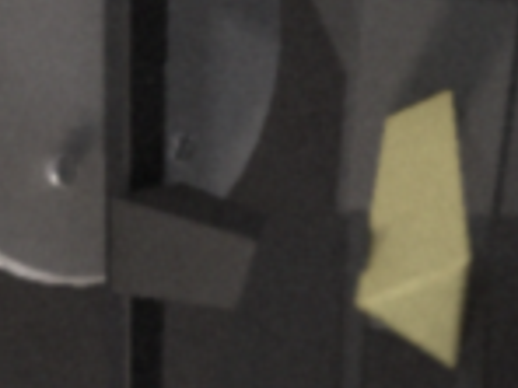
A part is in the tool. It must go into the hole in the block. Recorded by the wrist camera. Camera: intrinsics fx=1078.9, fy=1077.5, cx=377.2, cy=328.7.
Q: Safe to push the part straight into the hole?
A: Yes. It's lined up and straight, so slide it straight in.

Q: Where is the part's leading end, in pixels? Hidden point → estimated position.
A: x=426, y=121

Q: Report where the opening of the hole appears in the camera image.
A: x=426, y=121

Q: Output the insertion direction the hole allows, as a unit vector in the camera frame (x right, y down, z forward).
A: [0.04, -0.39, 0.92]

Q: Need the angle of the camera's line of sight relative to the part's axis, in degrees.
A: 12 degrees

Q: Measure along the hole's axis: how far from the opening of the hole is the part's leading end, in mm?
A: Unclear from nearly end-on: roughly 0 to 6 mm. A look from the side would help.

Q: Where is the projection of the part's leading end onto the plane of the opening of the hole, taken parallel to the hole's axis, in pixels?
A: x=426, y=121

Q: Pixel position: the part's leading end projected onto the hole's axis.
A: x=426, y=121

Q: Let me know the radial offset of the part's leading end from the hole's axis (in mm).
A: 0.0 mm
